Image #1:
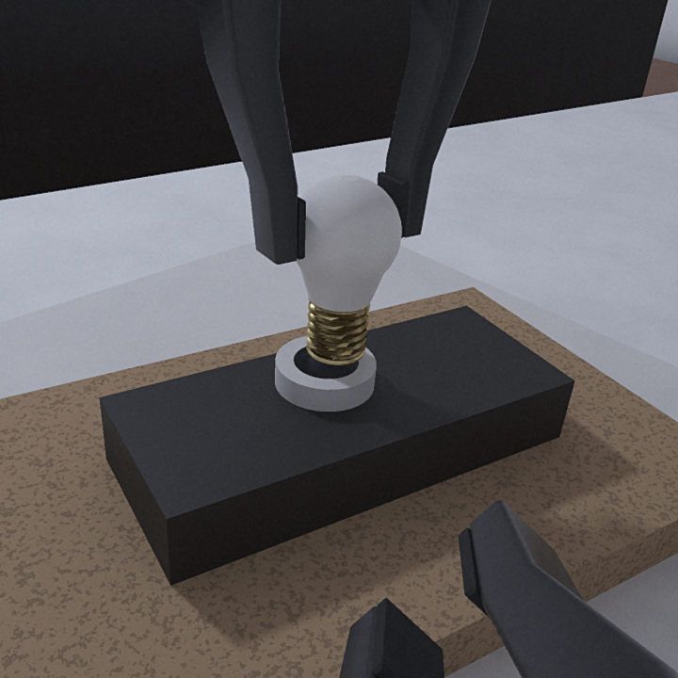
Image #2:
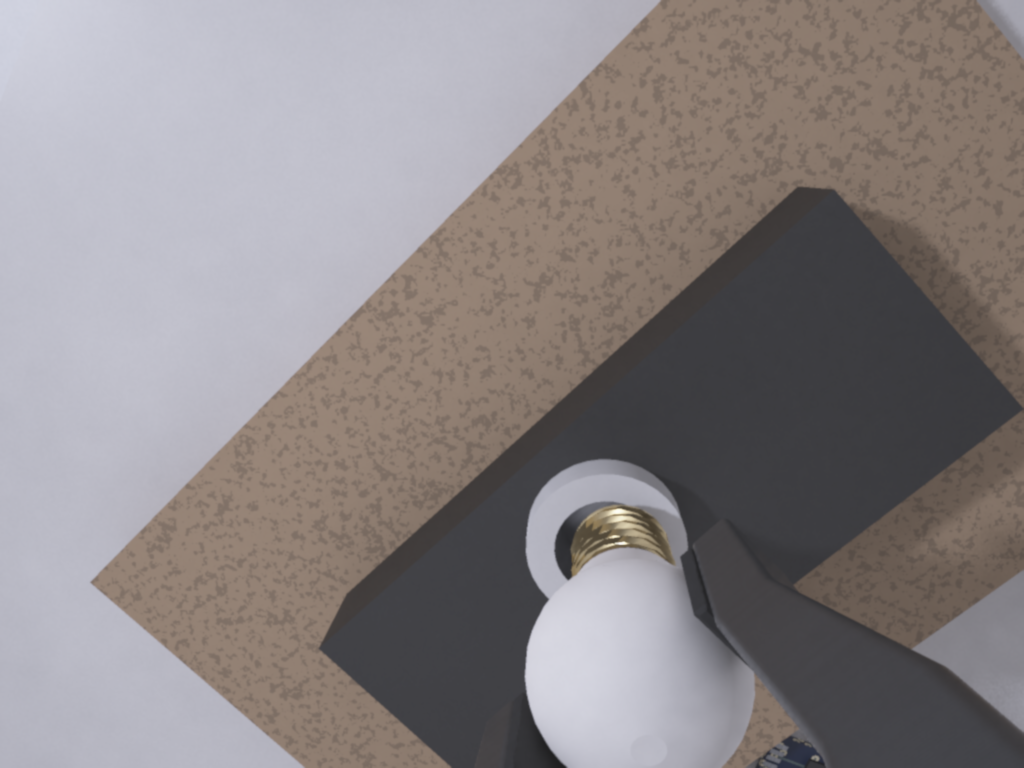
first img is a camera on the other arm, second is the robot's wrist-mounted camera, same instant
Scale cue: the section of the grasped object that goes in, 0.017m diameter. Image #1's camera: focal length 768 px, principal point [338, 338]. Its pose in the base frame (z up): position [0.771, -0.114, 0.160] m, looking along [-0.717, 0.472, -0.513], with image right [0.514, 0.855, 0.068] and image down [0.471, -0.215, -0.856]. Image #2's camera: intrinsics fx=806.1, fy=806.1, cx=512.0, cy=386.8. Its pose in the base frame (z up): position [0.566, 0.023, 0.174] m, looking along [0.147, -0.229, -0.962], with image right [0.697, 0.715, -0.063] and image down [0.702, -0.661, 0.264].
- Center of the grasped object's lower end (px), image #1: [335, 350]
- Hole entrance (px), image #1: [326, 360]
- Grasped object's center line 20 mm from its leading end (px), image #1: [340, 286]
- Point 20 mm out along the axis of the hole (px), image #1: [330, 297]
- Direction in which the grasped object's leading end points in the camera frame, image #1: [-0.07, 0.86, 0.51]
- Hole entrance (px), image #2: [606, 549]
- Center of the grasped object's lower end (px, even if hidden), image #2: [619, 547]
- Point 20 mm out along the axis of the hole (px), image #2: [612, 609]
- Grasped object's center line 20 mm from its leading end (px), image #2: [628, 609]
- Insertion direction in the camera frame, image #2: [0.06, -0.26, 0.96]
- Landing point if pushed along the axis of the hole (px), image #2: [618, 540]
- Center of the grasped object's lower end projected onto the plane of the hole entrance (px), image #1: [335, 358]
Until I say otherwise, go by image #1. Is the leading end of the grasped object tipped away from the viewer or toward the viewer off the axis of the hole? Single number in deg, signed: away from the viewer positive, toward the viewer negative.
0
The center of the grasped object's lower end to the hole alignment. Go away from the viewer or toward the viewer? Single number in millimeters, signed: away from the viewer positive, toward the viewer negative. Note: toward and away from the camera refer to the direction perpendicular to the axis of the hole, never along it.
-1.4
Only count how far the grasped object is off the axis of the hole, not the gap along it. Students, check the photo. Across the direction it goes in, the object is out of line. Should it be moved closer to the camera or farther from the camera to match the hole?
Closer
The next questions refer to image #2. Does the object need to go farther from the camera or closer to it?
Farther from the camera, by 1.5 mm.
